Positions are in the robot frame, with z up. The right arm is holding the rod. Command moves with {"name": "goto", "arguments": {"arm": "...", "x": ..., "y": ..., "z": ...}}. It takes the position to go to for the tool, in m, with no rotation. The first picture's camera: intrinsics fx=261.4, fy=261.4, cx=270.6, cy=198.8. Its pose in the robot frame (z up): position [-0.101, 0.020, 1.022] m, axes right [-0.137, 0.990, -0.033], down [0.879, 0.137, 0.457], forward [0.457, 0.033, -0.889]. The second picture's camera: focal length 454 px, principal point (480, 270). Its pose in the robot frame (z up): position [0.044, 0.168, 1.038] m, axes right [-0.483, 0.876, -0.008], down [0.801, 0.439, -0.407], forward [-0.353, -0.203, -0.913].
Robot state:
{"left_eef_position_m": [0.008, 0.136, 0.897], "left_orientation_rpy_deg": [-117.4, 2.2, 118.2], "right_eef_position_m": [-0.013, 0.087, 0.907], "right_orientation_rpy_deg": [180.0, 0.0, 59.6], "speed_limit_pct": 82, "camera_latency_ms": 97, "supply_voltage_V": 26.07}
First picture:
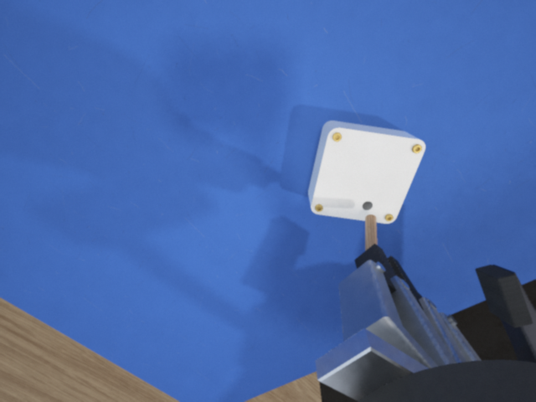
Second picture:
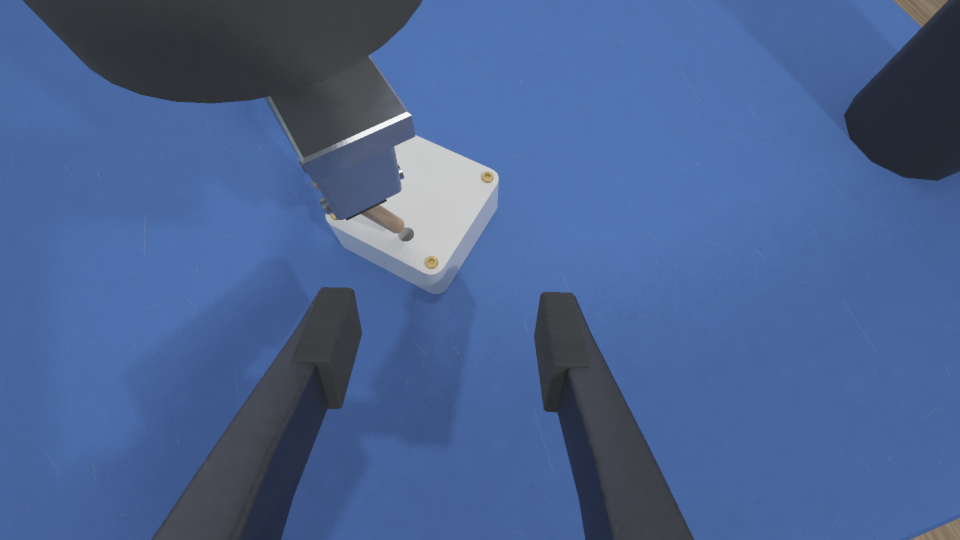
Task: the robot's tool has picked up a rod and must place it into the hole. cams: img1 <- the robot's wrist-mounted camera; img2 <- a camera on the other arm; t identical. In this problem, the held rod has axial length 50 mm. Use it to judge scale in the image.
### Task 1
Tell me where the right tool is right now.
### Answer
[-0.013, 0.087, 0.907]
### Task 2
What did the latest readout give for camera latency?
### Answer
97 ms
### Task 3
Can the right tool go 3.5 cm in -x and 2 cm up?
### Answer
{"name": "goto", "arguments": {"arm": "right", "x": -0.048, "y": 0.087, "z": 0.927}}
